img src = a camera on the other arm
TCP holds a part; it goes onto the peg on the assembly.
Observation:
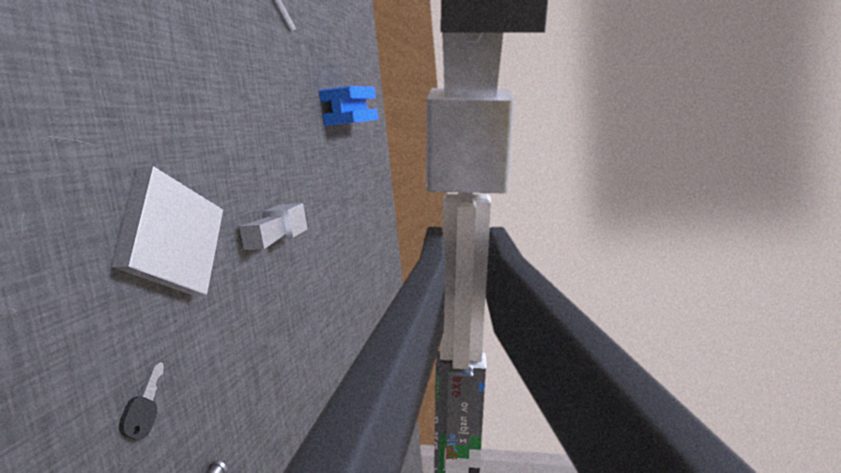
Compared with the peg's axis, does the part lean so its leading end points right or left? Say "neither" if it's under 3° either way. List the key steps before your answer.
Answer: Leading end at (466, 180)
30 mm back along its center line: (471, 62)
If it were straight, that would be at (471, 62)
The difference has a component of 0.0 px left
At about 4.13 px/mm, that's 0.0 / 4.13 = 0.0 mm
Its rear end leans asin(0.0 / 30) = 0° that way
=> neither
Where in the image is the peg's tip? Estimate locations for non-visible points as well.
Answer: (466, 196)
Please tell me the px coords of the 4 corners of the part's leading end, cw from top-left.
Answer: (430, 169), (503, 171), (508, 194), (425, 192)
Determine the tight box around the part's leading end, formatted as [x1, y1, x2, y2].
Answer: [425, 169, 508, 194]
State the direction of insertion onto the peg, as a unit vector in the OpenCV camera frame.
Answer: [0.00, 0.92, 0.40]
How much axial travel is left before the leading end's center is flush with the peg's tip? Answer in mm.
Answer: 4.2 mm
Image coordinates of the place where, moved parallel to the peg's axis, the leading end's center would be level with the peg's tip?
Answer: (466, 195)
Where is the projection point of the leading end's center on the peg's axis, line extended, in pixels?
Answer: (467, 181)
